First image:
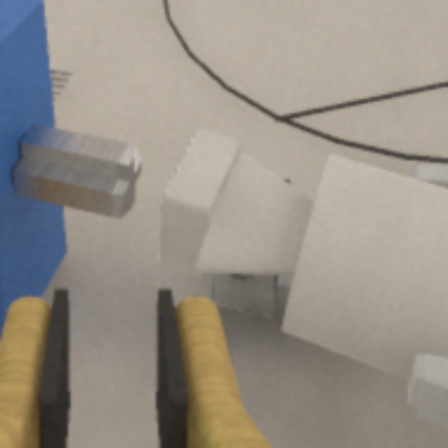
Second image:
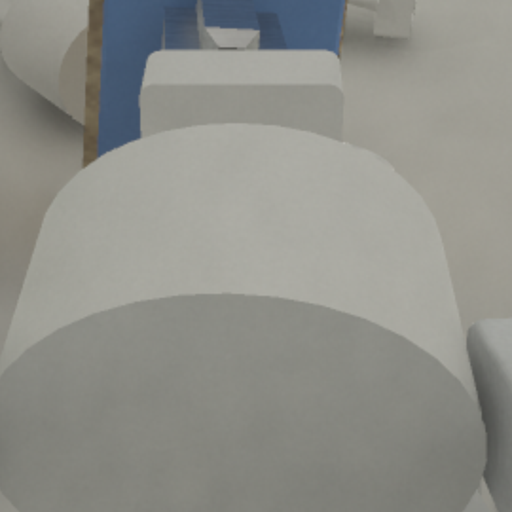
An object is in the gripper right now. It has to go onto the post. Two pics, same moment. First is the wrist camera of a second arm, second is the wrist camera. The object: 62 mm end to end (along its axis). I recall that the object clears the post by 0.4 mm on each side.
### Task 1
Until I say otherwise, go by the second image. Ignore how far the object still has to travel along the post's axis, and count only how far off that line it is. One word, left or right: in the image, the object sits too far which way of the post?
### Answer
right
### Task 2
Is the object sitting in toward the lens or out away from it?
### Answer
out
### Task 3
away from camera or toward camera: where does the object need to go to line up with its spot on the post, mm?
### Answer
toward camera, 1.8 mm
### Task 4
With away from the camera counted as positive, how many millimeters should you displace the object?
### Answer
-1.8 mm
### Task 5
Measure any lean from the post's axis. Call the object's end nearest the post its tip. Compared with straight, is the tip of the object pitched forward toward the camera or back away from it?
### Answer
The tip is pitched forward toward the camera.
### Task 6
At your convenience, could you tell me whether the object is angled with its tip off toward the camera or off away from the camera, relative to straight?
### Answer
Toward
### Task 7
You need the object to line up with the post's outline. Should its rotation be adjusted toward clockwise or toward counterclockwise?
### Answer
It should be adjusted toward clockwise.
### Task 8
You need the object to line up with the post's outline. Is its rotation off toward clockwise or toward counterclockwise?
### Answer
It's off toward counterclockwise.
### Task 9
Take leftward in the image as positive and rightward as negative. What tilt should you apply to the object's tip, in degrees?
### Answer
5°
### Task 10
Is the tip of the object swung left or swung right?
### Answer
It's swung right.
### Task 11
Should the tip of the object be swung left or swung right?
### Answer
It should be swung left.
